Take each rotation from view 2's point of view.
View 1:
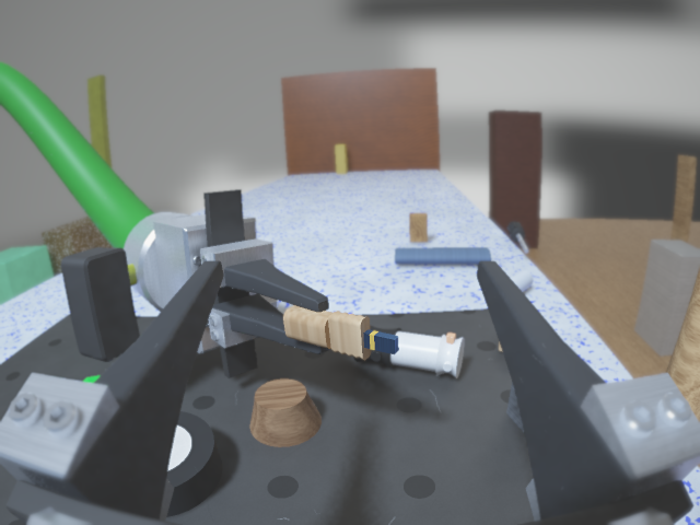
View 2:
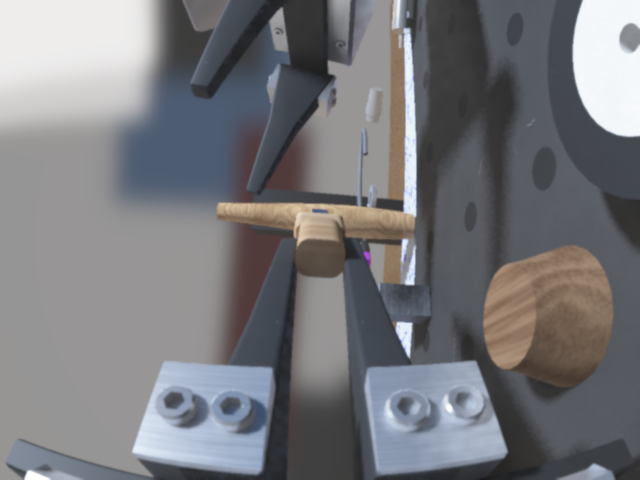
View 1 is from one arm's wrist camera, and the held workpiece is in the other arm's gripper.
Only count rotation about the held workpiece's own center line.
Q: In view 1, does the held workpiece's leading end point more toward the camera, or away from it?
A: toward
